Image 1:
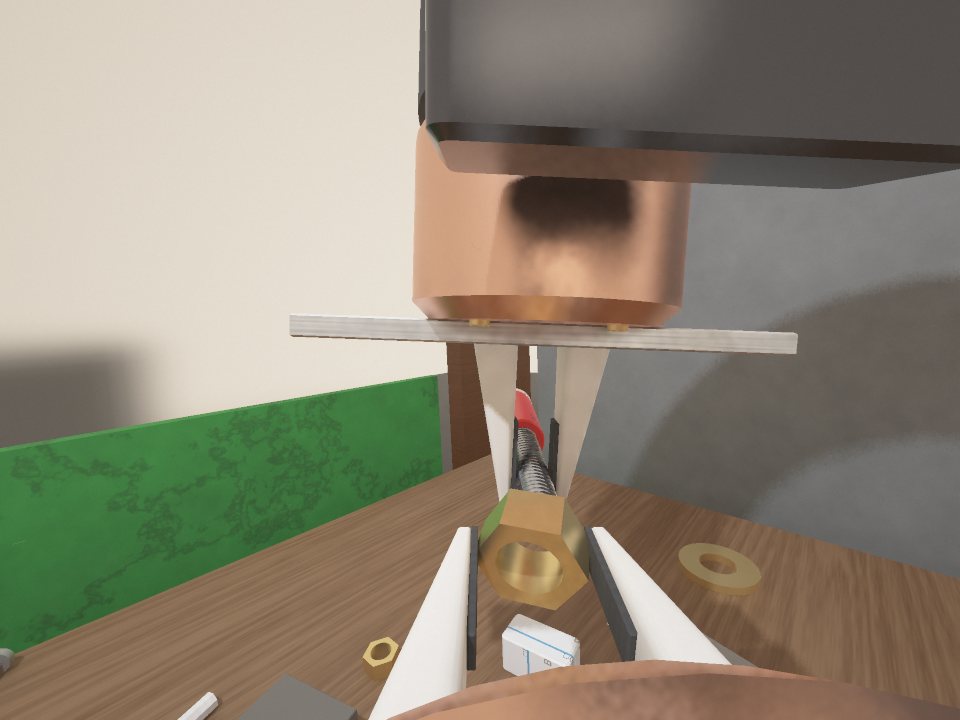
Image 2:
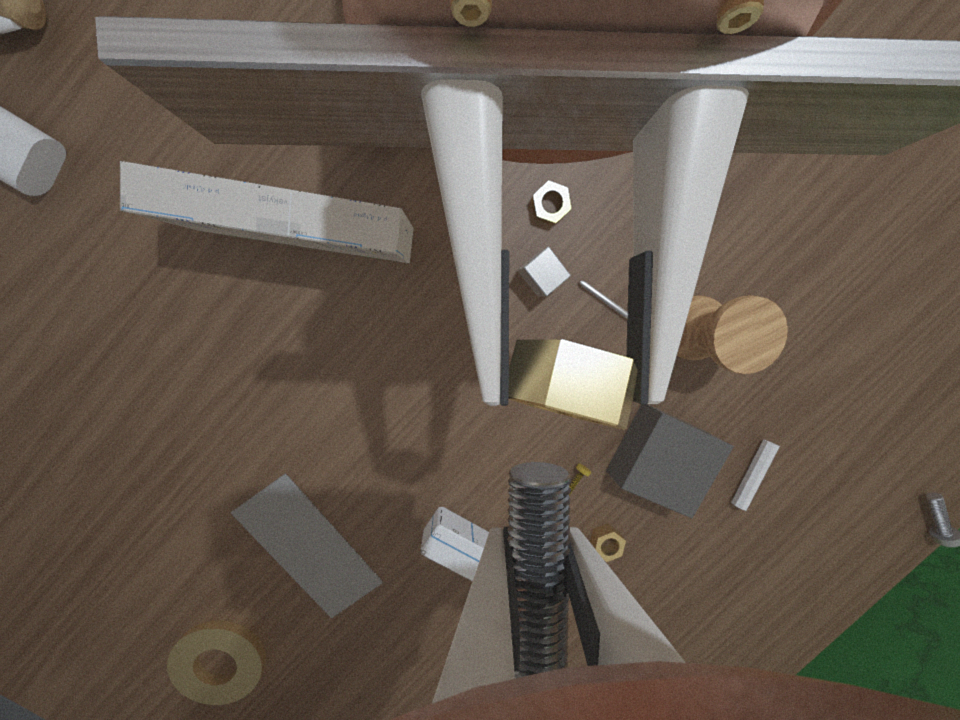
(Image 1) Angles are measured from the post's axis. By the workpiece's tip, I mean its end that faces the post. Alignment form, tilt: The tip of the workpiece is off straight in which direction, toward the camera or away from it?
The tip is off straight by 6.3° toward the camera.

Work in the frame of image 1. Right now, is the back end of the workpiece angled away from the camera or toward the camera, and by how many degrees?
Away from the camera, 6.3 degrees

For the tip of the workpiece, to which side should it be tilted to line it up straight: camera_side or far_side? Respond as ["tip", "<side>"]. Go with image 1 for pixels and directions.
["tip", "far_side"]

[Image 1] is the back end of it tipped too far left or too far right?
left

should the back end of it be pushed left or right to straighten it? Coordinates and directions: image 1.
right

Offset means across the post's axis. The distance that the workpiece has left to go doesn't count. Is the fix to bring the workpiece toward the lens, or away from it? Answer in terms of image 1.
Away from the lens, 7.0 mm.

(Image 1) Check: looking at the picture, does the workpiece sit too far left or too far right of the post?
Too far left

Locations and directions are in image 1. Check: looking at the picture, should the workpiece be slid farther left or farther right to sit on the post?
Farther right

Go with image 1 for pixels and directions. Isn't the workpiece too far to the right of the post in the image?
No
